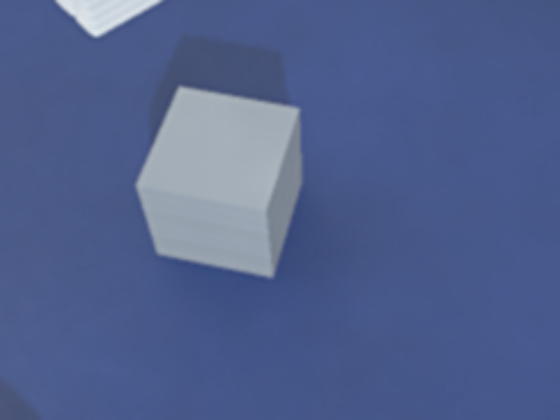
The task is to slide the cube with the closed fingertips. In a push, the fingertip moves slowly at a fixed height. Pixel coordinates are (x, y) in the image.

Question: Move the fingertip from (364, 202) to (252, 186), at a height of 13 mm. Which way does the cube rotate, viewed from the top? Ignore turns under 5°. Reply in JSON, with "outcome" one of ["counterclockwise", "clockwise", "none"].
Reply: {"outcome": "none"}
